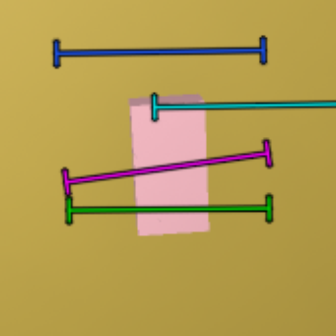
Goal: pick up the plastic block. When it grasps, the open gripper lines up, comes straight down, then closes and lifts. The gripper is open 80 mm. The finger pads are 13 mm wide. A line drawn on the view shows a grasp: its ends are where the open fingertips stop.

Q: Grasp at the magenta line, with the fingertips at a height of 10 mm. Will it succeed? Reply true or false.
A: true
